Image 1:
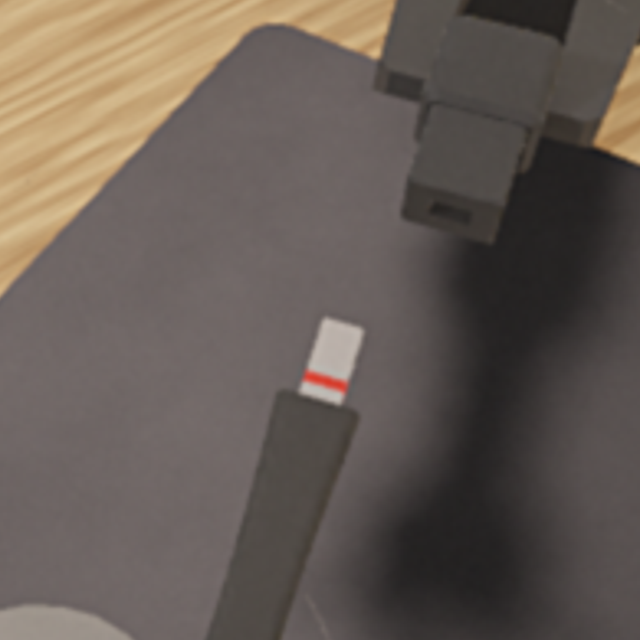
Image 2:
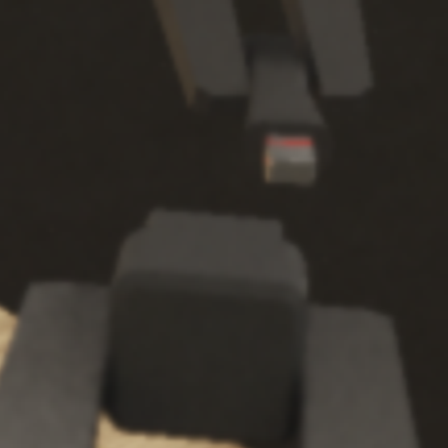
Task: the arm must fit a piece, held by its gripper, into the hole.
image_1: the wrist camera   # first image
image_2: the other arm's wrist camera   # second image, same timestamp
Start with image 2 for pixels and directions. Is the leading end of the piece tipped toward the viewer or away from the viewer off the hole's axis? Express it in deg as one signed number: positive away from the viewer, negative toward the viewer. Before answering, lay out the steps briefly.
Leading end at (291, 172)
50 mm back along its center line: (274, 71)
If it were straight, that would be at (282, 79)
The difference has a component of 7.9 px toward the viewer
At about 7.87 px/mm, that's 7.9 / 7.87 = 1.0 mm
Its tail end leans asin(1.0 / 50) = 1° that way, so its leading end points away from the viewer
Answer: 1
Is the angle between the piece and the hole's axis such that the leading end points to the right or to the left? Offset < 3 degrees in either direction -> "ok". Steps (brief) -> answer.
Leading end at (291, 172)
50 mm back along its center line: (274, 71)
If it were straight, that would be at (282, 79)
The difference has a component of 7.9 px to the left
At about 7.98 px/mm, that's 7.9 / 7.98 = 1.0 mm
Its tail end leans asin(1.0 / 50) = 1° that way, so its leading end points to the right
Answer: ok
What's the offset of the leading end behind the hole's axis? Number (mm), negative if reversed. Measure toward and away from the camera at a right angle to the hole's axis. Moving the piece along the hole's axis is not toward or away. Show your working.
Image 2: leading end at (291, 172), hole at (212, 267)
Image 1: leading end at (342, 328), hole at (449, 212)
Let g be the gap along the axis, d the offset away from image 2's camera, and s the offset to the right in image 2
s ≈ 7.3 mm
In image 2 it looks 9.7 mm out along the axis: 0.28 g - 0.96 d + 0.08 s = 9.7
In image 1 it looks 15.1 mm out along the axis: 0.85 g + 0.53 d - 0.03 s = 15.1
Solving: g = 20.3 mm, d = -3.6 mm
Answer: -3.6
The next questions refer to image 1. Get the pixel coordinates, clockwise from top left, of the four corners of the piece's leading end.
(324, 317), (363, 329), (361, 339), (322, 327)
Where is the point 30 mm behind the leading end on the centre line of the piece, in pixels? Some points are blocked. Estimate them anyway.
(261, 583)
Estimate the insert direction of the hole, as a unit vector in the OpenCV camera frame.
[0.33, -0.86, 0.39]
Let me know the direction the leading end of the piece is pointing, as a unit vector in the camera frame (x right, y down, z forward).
[0.31, -0.86, 0.41]
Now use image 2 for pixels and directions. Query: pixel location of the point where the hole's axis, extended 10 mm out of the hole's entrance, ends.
(214, 235)
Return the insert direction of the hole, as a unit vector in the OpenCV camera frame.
[-0.07, 0.08, -0.99]
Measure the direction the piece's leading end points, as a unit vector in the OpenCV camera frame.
[-0.05, 0.10, -0.99]
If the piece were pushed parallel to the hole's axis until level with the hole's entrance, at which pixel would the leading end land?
(297, 227)
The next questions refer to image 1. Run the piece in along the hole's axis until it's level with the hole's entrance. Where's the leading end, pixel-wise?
(395, 177)
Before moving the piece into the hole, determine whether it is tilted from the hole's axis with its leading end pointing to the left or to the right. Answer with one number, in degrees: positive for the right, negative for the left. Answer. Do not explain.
-1
